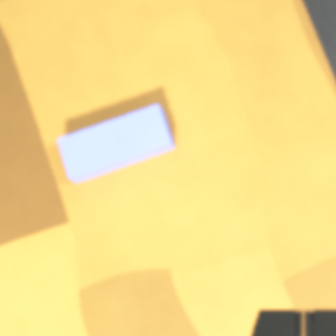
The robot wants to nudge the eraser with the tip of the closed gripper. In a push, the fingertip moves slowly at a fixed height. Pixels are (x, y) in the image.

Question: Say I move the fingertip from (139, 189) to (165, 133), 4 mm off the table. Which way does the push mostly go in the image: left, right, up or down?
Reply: up

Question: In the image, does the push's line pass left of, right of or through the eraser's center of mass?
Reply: Right of it

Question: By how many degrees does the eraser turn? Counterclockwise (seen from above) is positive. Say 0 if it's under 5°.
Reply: 29
